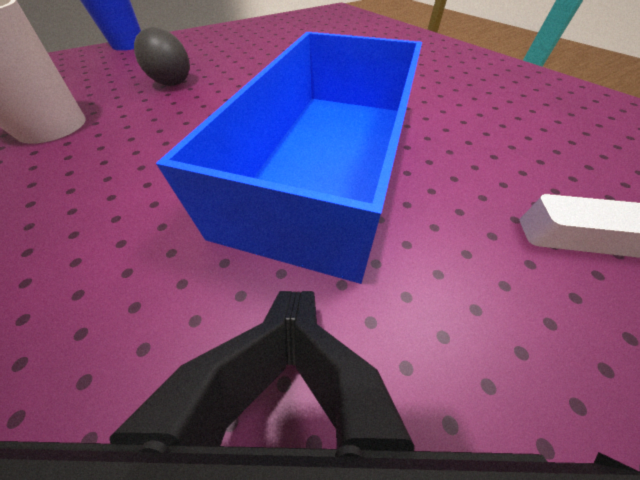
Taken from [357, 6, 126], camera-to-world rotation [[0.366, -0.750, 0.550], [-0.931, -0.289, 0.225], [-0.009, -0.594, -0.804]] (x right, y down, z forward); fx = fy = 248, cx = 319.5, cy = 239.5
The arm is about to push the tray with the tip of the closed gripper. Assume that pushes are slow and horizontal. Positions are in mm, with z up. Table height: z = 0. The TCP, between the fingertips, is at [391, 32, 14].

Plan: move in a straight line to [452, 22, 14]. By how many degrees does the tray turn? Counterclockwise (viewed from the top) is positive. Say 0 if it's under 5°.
10

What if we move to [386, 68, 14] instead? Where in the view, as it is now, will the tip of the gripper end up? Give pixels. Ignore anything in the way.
[223, 294]
